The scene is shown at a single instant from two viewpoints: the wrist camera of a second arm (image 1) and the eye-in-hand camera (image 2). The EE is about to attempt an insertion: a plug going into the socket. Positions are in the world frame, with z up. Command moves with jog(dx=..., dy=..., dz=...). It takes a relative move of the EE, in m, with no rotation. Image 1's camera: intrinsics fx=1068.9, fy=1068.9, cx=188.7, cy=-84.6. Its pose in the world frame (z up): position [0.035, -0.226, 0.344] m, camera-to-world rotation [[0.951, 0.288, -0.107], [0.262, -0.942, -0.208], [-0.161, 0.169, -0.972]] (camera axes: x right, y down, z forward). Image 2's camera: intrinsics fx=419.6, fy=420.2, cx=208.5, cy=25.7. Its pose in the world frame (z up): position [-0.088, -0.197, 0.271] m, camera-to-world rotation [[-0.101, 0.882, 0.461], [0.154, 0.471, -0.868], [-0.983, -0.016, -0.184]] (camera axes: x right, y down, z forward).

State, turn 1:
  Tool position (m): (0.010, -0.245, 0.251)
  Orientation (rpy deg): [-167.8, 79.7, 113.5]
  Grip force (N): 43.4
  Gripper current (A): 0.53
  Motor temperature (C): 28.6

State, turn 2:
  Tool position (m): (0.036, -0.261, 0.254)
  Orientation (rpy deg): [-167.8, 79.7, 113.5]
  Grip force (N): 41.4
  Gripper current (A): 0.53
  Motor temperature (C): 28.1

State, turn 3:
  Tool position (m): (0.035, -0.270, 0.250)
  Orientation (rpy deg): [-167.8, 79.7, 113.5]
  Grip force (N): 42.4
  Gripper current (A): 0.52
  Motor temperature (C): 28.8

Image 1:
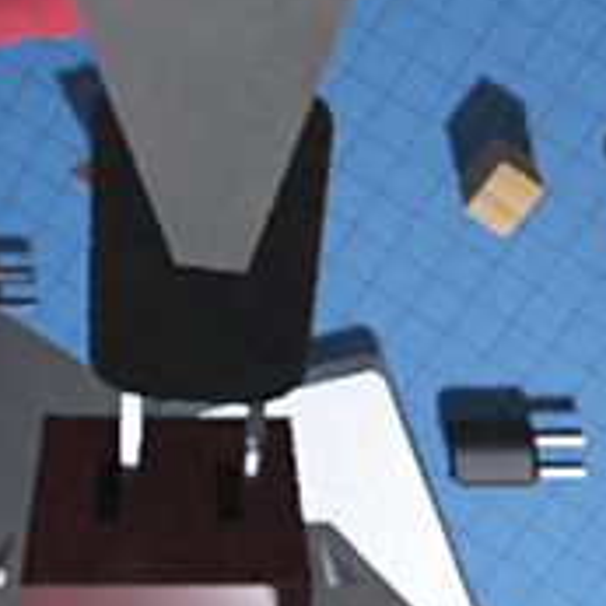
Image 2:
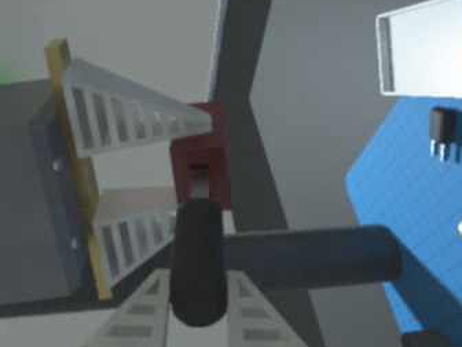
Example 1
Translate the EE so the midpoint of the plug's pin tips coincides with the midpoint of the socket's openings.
jog(dx=-0.002, dy=-0.002, dz=0.000)
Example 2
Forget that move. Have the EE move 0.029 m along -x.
jog(dx=-0.029, dy=0.000, dz=0.000)
